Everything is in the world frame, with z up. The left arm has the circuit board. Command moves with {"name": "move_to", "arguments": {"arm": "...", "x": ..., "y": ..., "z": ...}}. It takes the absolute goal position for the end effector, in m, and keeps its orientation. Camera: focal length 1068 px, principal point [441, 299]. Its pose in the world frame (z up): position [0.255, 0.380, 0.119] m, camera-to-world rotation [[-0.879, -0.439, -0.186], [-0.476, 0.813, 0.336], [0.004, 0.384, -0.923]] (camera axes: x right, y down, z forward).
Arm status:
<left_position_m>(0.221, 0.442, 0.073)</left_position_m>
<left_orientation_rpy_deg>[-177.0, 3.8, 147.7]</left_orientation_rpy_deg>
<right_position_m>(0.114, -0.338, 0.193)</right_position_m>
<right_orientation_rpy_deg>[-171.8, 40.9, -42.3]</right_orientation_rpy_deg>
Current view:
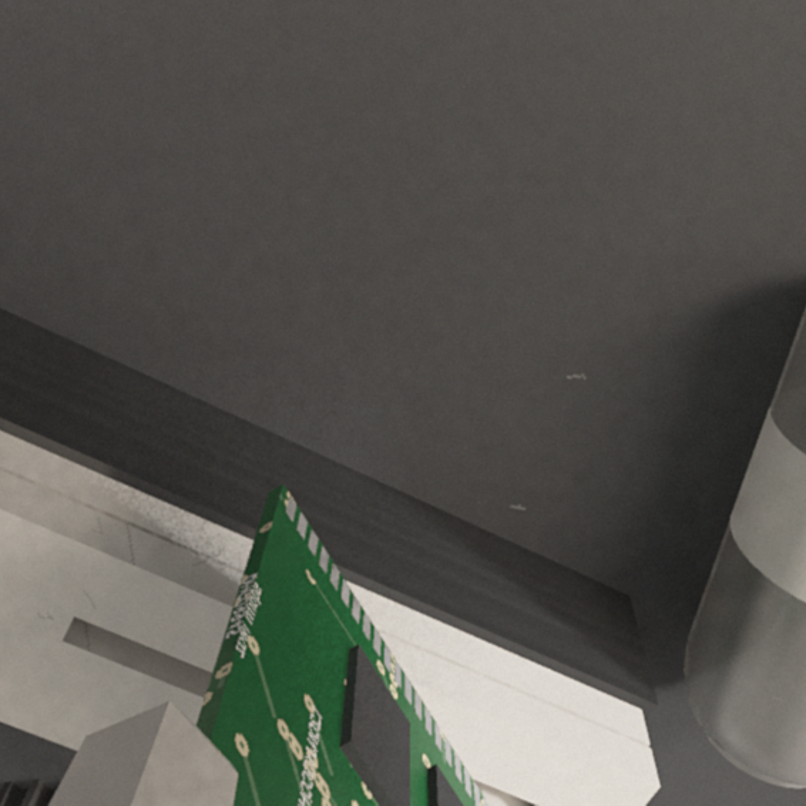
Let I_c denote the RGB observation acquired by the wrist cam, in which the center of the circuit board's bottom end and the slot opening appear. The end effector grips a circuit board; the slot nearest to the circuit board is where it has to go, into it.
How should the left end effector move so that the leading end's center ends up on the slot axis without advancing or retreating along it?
{"name": "move_to", "arguments": {"arm": "left", "x": 0.227, "y": 0.453, "z": 0.073}}
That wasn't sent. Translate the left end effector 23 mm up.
{"name": "move_to", "arguments": {"arm": "left", "x": 0.221, "y": 0.442, "z": 0.096}}
